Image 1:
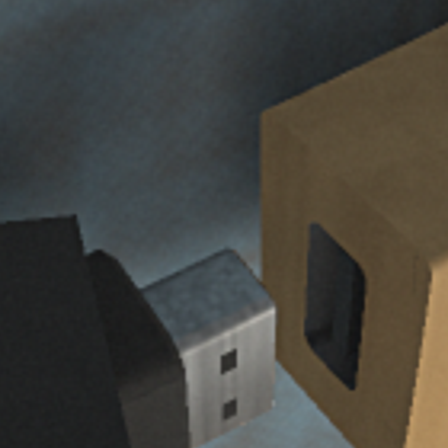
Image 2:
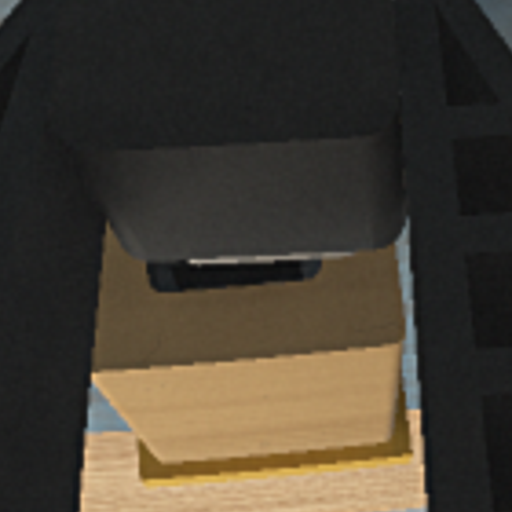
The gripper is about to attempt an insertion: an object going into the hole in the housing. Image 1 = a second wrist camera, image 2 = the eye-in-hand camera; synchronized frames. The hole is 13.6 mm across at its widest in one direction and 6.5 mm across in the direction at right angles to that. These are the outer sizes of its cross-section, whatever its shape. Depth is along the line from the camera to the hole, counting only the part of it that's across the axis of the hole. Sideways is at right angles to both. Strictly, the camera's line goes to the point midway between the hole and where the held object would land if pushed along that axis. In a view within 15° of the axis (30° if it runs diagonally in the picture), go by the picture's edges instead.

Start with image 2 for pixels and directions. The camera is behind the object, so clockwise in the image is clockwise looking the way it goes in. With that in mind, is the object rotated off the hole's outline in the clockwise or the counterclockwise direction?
It's rotated off in the clockwise direction.
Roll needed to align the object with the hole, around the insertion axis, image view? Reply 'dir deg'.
ccw 4
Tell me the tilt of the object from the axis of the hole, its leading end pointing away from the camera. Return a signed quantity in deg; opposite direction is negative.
-2
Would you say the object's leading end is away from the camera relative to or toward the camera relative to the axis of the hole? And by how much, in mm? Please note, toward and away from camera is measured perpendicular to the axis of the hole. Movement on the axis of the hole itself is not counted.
1.2 mm toward
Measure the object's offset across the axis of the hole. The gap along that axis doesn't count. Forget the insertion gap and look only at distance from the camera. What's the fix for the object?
Move it away from the camera.
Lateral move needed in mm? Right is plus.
-3.3 mm
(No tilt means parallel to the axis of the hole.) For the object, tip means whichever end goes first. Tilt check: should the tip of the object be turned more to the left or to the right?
left
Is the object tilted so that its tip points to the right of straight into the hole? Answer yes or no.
yes
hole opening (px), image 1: (333, 309)
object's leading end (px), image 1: (253, 330)
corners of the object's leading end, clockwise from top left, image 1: (228, 239), (278, 301), (275, 413), (231, 354)
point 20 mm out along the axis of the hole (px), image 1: (76, 437)
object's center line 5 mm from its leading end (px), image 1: (186, 364)
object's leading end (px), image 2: (272, 223)
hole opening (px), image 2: (232, 247)
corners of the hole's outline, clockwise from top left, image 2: (143, 215), (314, 199), (323, 278), (148, 294)
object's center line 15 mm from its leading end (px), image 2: (247, 143)
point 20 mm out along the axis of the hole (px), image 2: (207, 155)
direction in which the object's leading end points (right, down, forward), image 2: [0.04, 0.52, 0.85]
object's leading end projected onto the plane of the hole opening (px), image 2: (277, 252)
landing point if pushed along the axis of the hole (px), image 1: (342, 283)
